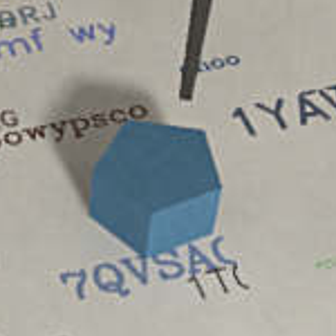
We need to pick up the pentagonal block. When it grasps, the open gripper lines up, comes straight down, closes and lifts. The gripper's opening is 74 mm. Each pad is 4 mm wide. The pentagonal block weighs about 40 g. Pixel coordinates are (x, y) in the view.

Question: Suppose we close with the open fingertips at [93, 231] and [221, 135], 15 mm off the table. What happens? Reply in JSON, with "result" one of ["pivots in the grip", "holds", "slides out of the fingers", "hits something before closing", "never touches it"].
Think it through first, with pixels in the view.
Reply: Way in: clear.
The fingers overlap it by 13 mm from their tips.
Width at the pads: 46 mm
Once gripped, the pads press on it head-on.
Weight: about 40 g
Center of mass: [156, 186], 3 mm horizontally from the middle of where it's gripped
The pads can hold that.
Answer: {"result": "holds"}
